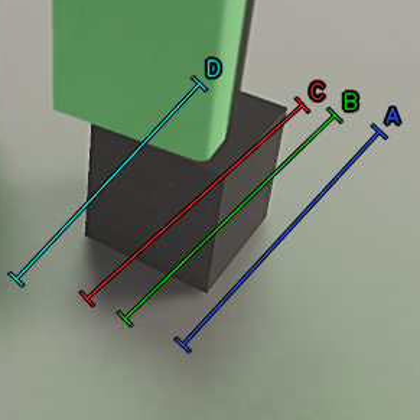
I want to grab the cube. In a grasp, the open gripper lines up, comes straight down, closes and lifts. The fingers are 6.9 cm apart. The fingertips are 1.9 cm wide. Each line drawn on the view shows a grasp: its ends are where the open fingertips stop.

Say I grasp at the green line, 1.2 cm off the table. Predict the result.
It's held firmly, and lifts cleanly.
